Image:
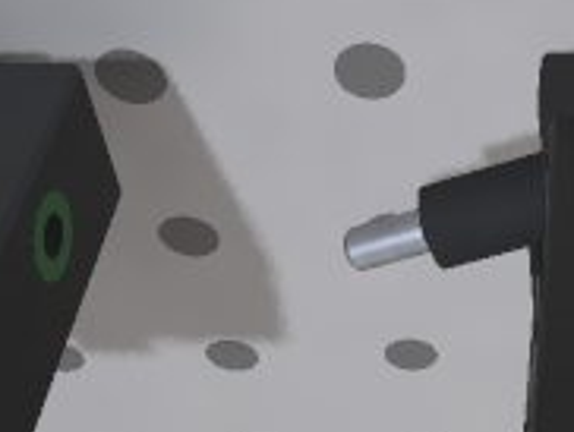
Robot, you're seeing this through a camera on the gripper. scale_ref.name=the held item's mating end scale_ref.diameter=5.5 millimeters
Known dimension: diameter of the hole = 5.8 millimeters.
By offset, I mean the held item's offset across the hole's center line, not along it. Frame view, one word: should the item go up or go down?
up
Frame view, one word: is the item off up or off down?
down
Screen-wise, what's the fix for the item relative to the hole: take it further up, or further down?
Take it further up on the screen.
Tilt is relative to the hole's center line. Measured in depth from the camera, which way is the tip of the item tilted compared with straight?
Away from the camera
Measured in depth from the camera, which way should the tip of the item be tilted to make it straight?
Toward the camera
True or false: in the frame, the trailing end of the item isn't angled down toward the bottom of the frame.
True
